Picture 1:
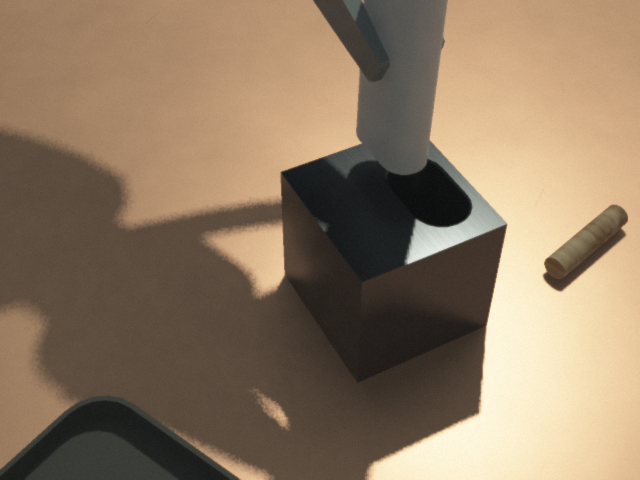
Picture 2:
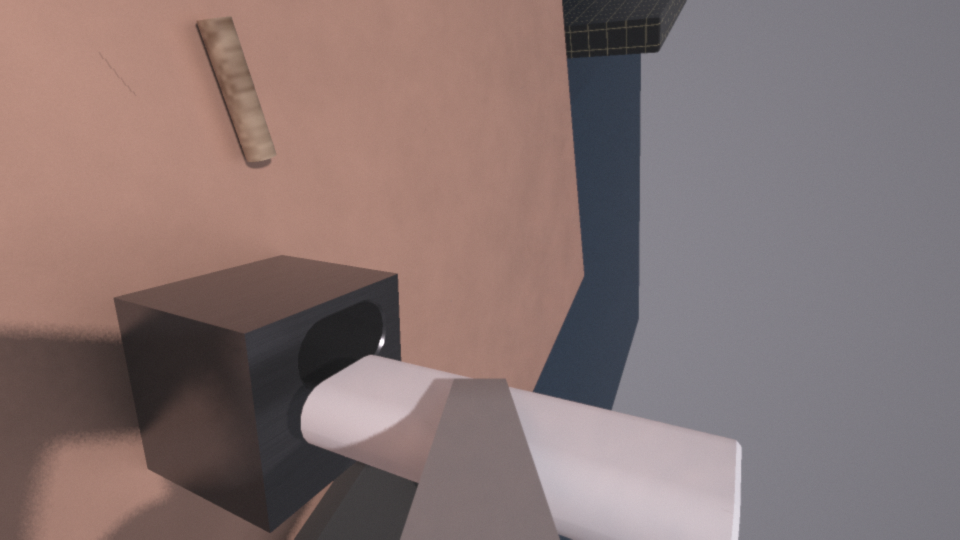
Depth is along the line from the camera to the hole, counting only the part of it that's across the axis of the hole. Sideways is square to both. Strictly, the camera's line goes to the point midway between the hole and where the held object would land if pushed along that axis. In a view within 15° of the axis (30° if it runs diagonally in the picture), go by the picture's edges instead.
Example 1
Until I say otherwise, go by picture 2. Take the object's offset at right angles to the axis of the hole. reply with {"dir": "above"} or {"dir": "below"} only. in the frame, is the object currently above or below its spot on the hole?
{"dir": "below"}

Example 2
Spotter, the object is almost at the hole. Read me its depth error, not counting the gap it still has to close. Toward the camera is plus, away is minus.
+10 mm

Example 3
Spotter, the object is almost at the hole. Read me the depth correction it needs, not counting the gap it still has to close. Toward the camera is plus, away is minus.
-10 mm
